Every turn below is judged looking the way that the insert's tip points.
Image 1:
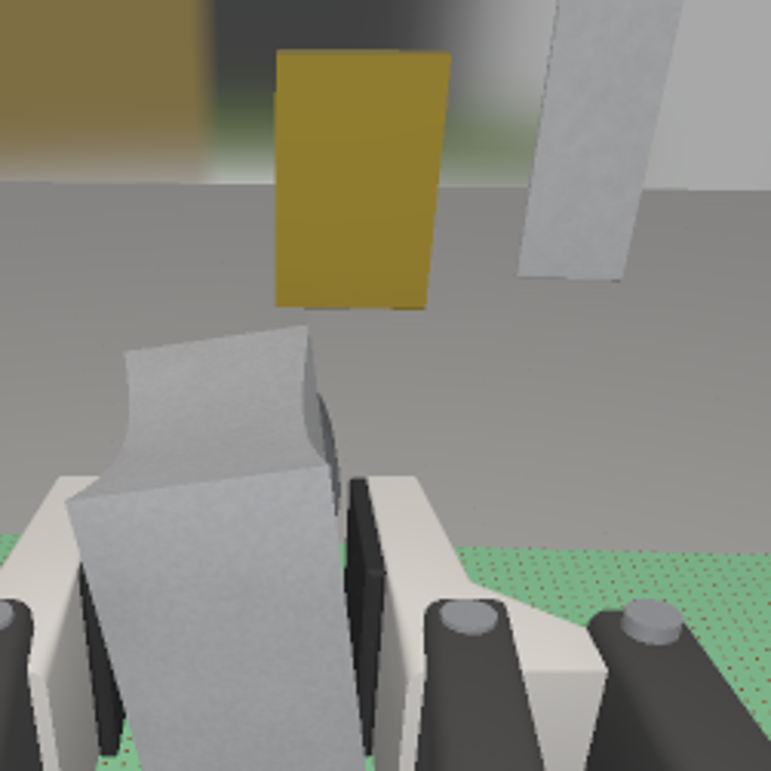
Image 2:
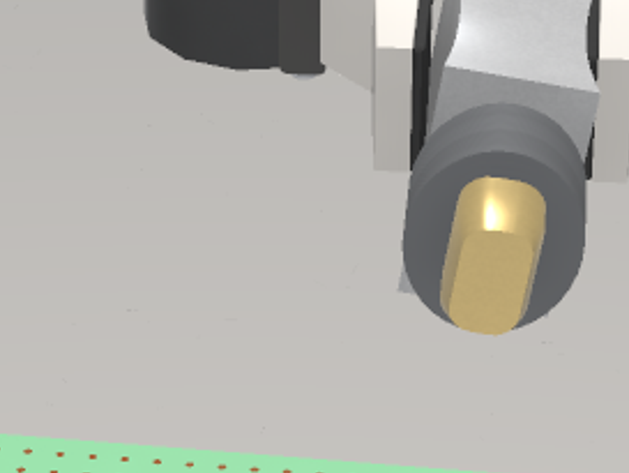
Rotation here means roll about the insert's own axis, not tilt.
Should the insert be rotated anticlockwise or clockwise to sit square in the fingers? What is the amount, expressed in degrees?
8 degrees clockwise
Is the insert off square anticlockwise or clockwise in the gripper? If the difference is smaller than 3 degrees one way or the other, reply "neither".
anticlockwise
